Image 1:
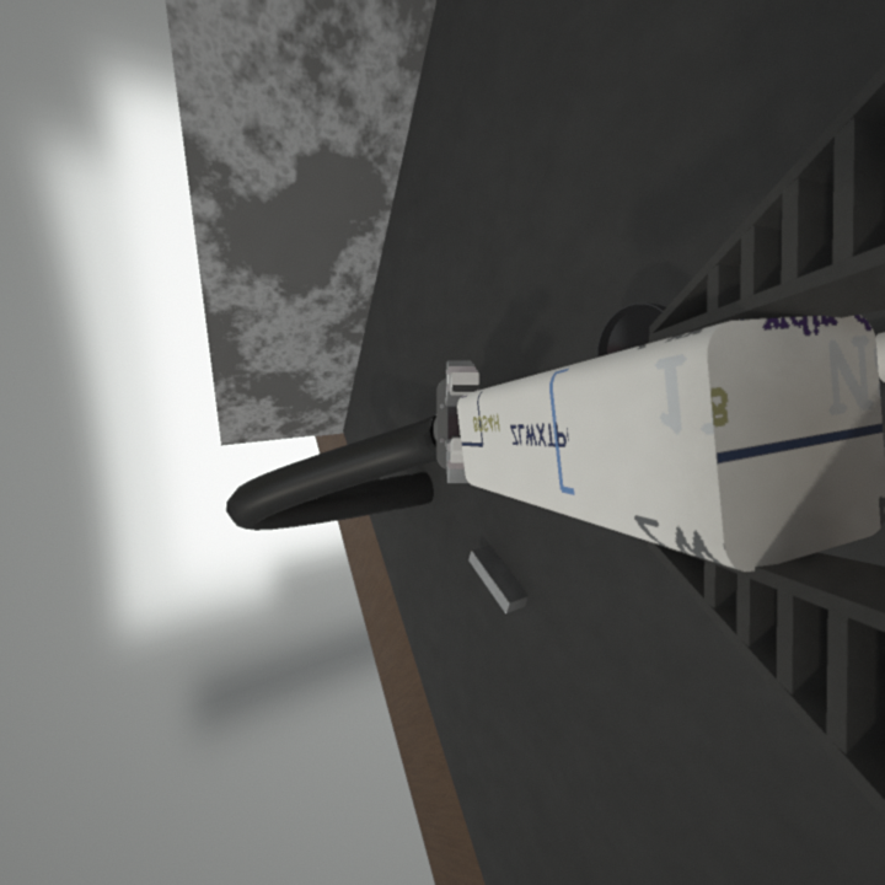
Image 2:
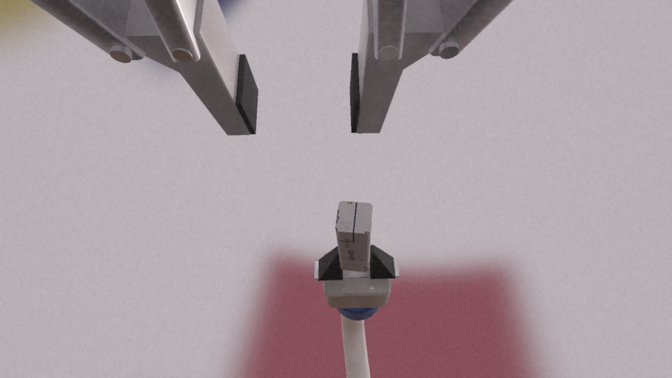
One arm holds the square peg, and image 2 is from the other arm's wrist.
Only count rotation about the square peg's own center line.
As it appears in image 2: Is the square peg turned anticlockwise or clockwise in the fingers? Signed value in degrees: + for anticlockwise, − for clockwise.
-7
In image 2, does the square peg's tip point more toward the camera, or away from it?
toward
